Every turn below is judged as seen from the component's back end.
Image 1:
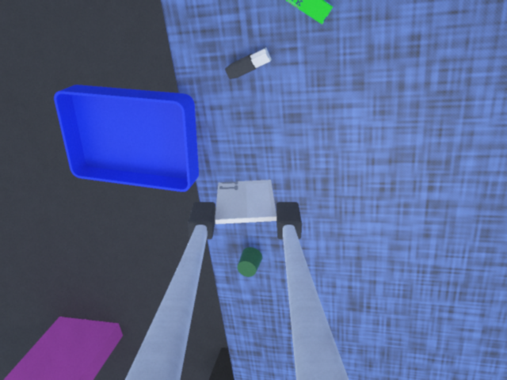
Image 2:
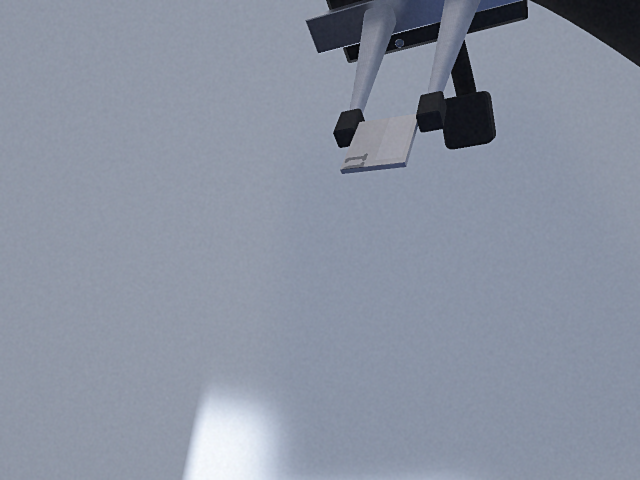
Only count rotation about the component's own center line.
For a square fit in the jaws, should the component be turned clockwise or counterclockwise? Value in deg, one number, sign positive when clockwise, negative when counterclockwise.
+2

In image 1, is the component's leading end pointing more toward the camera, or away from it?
Away

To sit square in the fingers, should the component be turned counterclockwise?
No
